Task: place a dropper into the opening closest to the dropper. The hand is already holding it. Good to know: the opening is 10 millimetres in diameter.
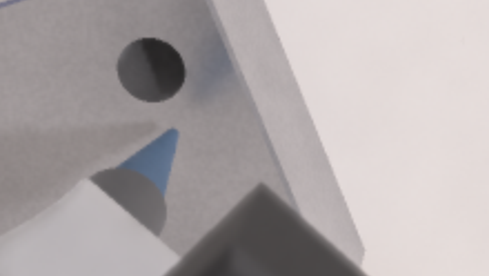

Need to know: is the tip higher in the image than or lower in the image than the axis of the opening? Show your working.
Tip at (172, 134), opening at (151, 70)
Gap along the axis ≈ 7.0 mm
Pushed straight in, it lands at (184, 117)
Its miss has a component of 46.9 px down in the image
Scale that way ≈ 6.45 px/mm
Offset = 46.9 / 6.45 = 7.3 mm
Answer: Lower
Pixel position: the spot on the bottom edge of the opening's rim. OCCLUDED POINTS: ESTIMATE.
(153, 102)
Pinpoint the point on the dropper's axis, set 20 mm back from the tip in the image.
(134, 191)
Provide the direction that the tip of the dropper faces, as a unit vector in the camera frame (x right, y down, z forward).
[-0.01, -0.27, 0.96]
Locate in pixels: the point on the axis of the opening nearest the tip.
(138, 86)
